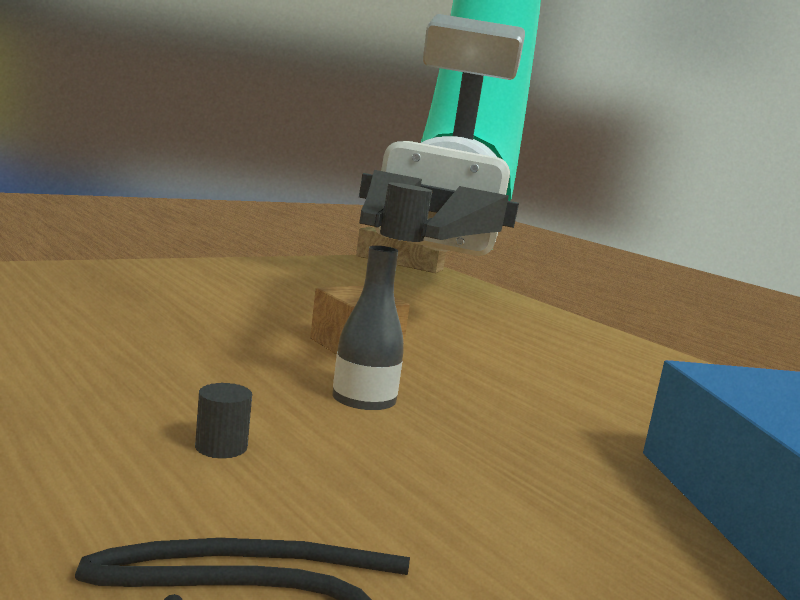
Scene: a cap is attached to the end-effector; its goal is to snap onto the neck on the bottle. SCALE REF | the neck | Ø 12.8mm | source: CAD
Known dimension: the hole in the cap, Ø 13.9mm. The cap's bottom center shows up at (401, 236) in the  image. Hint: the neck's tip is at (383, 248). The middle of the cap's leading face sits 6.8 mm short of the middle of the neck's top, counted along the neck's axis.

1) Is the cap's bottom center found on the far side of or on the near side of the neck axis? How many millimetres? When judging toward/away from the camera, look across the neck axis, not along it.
Unclear from this view: probably between 12.0 mm to the near side and 1.0 mm to the near side. I'd look again from closer, or from another side.

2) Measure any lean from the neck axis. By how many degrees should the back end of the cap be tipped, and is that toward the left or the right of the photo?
2°, toward the left.
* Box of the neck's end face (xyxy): [369, 245, 398, 251]
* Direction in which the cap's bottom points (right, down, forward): [-0.17, 0.96, 0.24]
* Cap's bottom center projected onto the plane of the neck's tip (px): (399, 252)
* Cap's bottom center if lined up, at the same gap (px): (385, 233)
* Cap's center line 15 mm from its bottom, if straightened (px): (406, 201)
